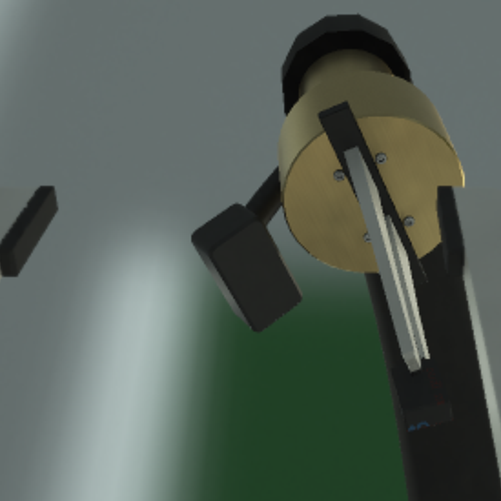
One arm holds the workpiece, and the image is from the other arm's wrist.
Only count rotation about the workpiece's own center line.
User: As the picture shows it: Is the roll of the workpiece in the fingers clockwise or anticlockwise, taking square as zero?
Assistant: clockwise

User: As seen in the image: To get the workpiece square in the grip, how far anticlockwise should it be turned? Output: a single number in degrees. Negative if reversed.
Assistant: 11

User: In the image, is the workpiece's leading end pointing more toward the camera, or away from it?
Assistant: toward

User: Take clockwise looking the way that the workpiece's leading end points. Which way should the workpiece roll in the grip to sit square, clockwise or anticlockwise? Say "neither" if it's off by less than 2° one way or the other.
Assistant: clockwise
